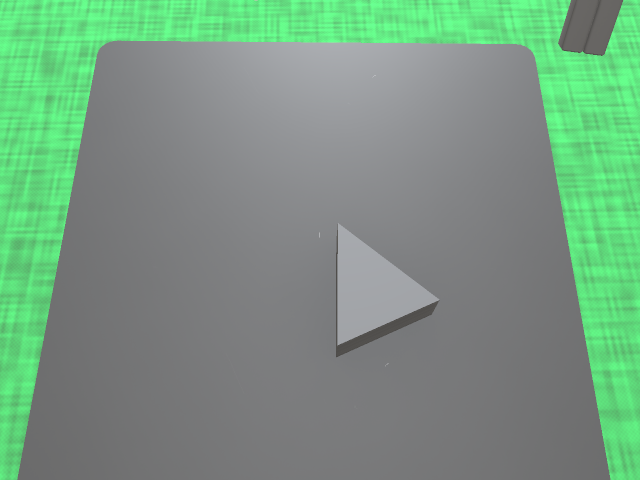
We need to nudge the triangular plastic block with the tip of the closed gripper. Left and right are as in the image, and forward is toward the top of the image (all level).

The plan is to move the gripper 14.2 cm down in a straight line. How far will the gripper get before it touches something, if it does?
All the way
